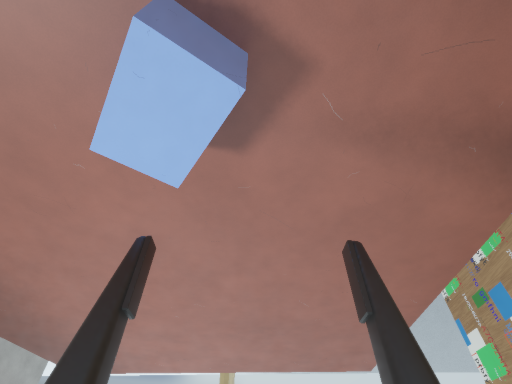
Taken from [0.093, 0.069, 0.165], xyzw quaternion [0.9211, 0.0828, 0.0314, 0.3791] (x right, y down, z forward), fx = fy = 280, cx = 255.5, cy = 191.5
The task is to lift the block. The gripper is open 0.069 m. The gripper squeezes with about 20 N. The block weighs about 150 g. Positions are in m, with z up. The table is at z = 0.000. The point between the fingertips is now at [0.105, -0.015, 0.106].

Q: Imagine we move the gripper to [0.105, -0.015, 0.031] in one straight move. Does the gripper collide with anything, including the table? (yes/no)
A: yes

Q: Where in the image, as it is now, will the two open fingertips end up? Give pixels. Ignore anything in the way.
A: [190, 129] and [314, 132]

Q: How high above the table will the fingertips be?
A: 0.031 m
